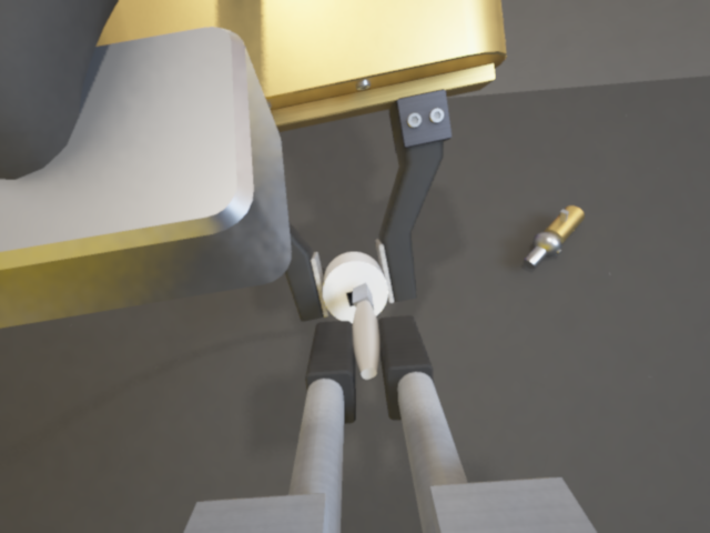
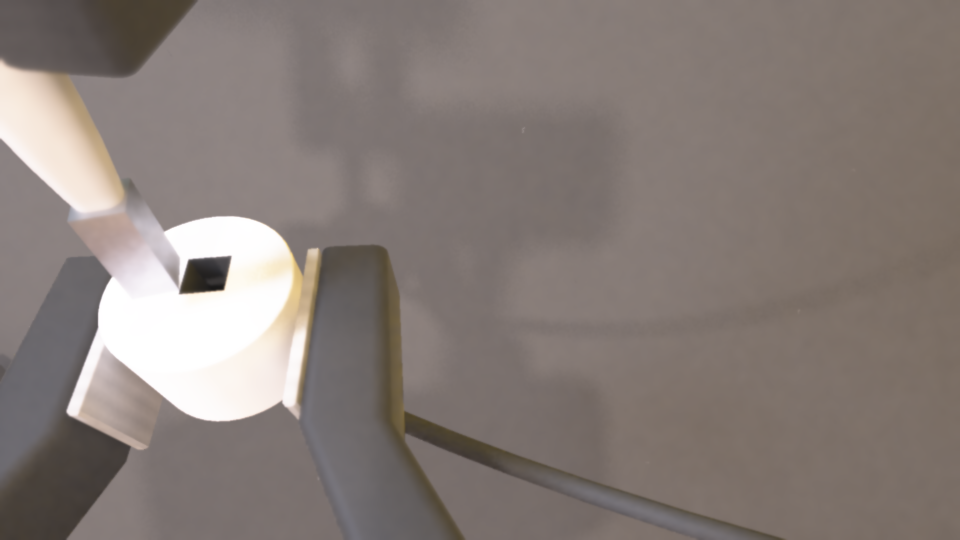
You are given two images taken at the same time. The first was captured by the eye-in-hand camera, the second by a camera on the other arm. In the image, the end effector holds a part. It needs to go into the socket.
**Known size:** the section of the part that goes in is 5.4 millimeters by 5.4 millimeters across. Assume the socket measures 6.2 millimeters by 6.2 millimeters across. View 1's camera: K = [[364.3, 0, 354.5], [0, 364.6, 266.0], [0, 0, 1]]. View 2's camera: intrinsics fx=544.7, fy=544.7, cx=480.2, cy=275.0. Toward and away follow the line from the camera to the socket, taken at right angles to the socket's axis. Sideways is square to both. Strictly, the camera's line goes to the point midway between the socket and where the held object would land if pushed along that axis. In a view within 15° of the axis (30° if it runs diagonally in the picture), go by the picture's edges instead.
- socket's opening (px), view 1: [355, 298]

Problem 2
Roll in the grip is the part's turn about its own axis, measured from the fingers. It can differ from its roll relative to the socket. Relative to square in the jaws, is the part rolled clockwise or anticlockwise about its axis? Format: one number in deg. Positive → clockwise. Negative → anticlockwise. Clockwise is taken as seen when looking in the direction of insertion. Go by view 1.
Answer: -21
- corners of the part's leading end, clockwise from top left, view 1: [352, 287], [366, 281], [372, 294], [359, 300]
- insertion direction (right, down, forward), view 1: [-0.05, -0.26, 0.96]
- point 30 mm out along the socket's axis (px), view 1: [360, 331]
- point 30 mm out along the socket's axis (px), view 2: [65, 83]
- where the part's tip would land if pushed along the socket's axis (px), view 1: [361, 287]
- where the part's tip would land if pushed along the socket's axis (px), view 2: [173, 297]
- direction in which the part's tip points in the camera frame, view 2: [-0.03, 0.62, 0.79]

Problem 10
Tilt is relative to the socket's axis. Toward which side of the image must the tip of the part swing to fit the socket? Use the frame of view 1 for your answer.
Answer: Left

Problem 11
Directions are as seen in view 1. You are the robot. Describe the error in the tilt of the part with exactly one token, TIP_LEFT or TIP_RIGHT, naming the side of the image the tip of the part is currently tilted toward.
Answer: TIP_RIGHT

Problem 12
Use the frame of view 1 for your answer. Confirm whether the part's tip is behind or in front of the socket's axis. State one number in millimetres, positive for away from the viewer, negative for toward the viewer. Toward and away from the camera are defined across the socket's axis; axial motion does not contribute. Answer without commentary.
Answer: -4

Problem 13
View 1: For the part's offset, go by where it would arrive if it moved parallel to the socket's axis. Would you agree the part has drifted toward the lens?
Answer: Yes

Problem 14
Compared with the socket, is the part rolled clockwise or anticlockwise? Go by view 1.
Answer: anticlockwise

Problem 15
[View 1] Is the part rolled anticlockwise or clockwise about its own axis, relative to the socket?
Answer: anticlockwise
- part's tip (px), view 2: [157, 279]
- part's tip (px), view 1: [362, 291]
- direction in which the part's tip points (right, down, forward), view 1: [-0.01, -0.30, 0.95]
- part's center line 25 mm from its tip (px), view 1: [364, 320]

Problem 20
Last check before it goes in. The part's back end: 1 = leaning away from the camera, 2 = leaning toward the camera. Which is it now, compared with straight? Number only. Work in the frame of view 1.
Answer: 1

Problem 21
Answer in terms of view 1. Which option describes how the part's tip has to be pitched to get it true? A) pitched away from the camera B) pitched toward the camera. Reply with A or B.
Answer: A
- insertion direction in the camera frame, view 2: [0.02, 0.59, 0.81]
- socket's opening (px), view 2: [205, 274]
